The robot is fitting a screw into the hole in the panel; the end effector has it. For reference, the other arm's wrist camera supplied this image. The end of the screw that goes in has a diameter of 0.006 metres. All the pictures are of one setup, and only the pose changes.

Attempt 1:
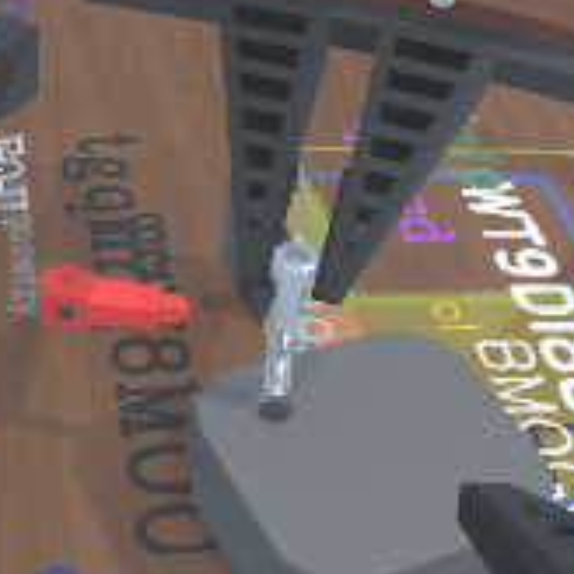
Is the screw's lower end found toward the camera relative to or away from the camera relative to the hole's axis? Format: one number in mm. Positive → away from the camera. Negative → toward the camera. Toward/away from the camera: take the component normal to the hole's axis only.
0.0

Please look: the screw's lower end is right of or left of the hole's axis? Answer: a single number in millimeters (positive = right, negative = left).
0.0
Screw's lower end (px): (276, 387)
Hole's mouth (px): (273, 406)

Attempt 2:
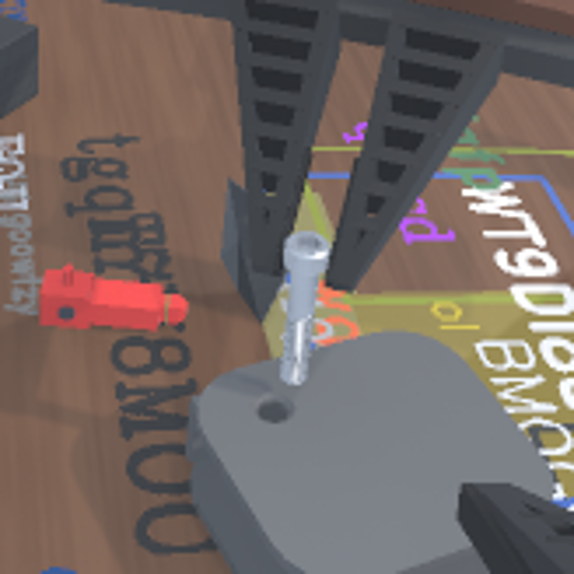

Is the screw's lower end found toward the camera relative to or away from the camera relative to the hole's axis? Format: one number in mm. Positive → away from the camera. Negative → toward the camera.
4.2

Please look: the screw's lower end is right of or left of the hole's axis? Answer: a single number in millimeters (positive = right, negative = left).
3.4
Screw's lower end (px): (293, 377)
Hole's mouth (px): (273, 406)

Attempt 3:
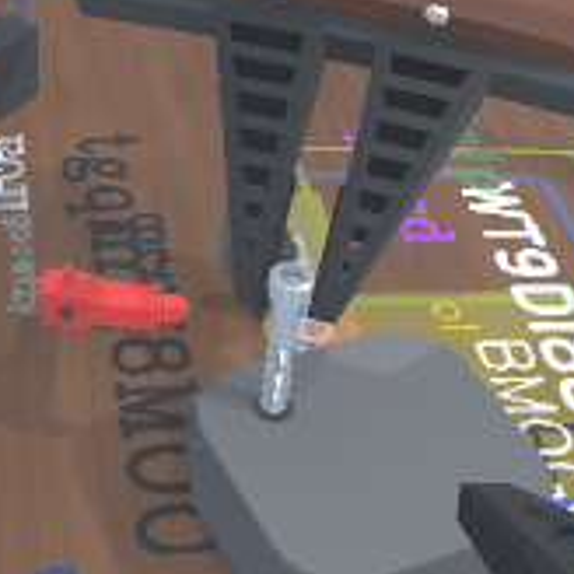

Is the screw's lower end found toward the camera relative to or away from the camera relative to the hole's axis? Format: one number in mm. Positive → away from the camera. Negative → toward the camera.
0.0

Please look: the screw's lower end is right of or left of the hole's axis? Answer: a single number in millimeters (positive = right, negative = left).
0.0
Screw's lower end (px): (273, 403)
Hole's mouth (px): (273, 406)

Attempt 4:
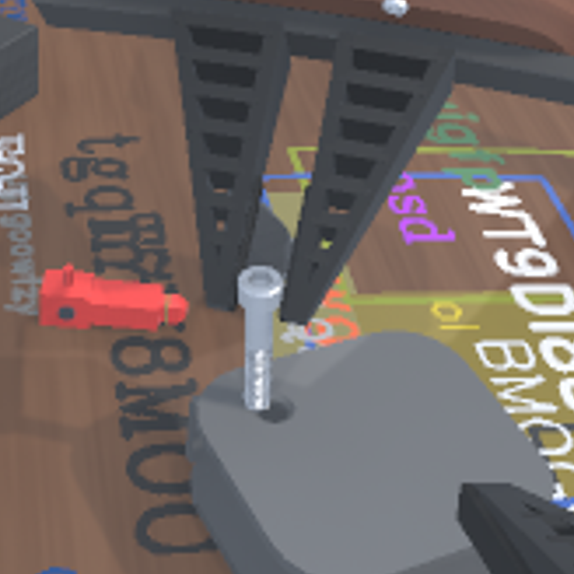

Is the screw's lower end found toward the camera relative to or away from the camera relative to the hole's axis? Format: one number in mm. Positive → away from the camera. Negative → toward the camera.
0.5

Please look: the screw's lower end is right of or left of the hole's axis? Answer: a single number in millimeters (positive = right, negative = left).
-3.7
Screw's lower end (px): (257, 401)
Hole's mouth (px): (273, 406)

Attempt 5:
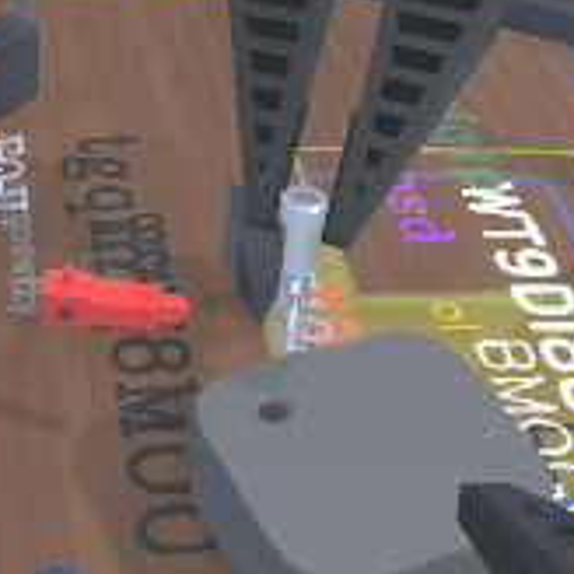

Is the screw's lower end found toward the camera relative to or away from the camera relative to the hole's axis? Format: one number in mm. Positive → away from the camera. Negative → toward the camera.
1.2

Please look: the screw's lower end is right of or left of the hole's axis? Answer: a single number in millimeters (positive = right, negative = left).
1.0
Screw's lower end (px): (288, 341)
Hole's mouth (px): (273, 406)

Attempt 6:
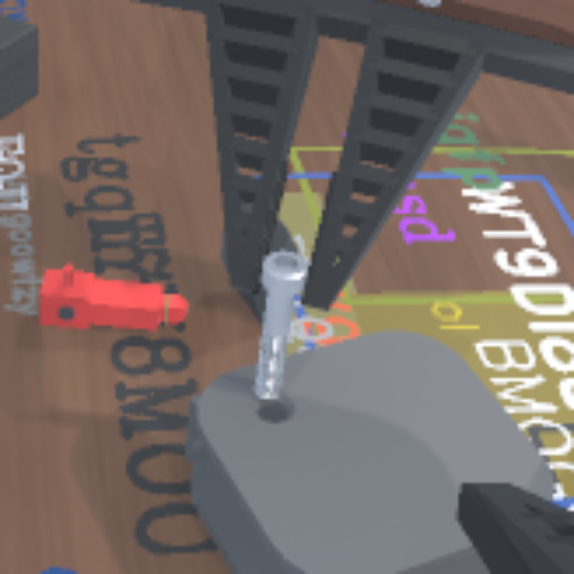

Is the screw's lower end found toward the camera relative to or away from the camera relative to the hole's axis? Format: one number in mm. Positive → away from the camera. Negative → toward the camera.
4.5

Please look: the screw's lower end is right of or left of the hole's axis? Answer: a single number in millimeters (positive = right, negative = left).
-1.9
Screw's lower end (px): (266, 391)
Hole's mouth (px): (273, 406)

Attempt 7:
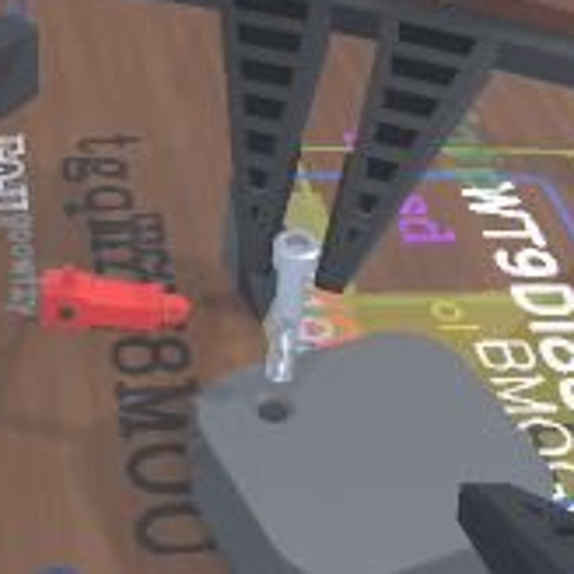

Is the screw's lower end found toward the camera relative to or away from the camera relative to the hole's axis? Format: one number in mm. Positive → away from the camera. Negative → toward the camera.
-0.4

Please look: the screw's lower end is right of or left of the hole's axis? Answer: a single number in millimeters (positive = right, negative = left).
0.1
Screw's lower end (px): (278, 373)
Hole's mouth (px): (273, 406)

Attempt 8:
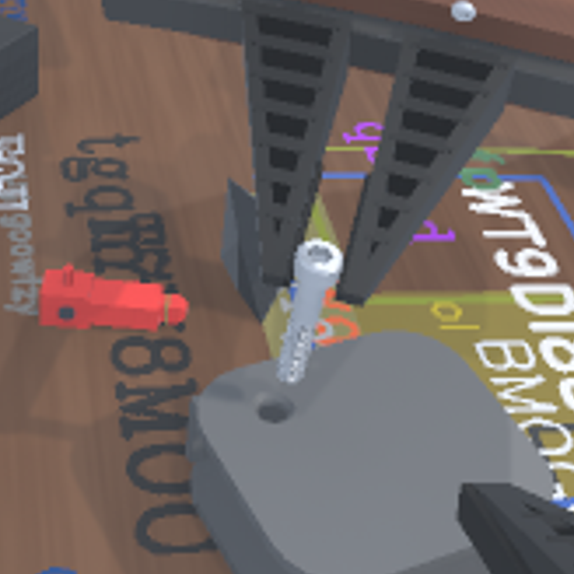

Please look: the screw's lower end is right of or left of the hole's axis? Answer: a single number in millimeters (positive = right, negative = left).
2.4
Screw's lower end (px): (289, 373)
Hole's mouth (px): (273, 406)
